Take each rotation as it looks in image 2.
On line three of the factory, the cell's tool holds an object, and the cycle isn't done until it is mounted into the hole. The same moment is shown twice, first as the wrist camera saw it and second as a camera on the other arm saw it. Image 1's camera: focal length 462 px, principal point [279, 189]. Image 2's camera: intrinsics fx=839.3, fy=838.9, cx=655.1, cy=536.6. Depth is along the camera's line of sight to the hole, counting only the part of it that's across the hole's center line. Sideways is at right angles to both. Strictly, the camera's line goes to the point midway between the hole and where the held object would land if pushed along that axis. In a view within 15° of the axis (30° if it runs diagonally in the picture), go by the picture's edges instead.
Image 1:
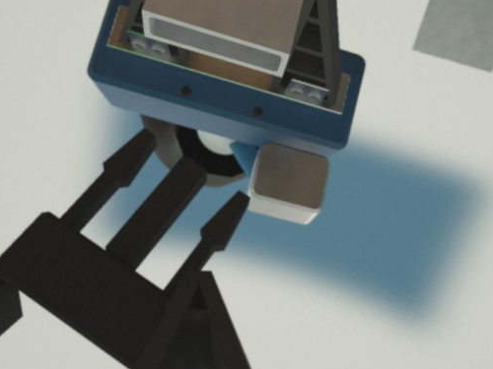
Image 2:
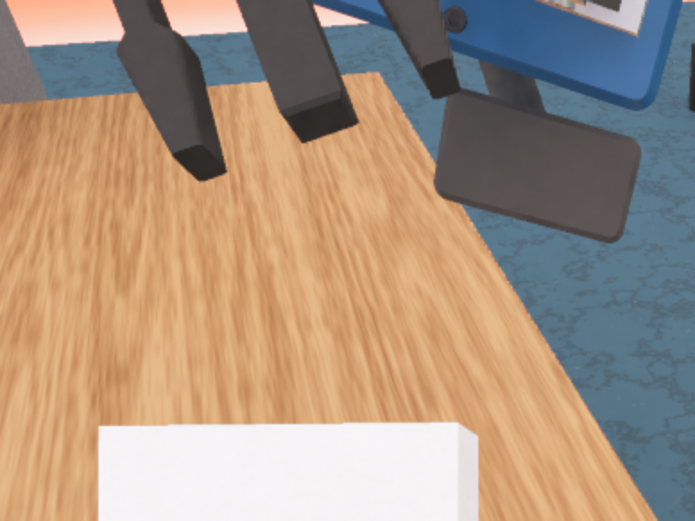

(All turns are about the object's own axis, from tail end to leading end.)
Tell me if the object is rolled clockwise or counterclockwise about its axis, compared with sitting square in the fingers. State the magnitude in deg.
12° counterclockwise
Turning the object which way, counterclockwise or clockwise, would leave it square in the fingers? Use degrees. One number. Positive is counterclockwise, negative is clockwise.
-12
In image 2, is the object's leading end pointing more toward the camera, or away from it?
toward
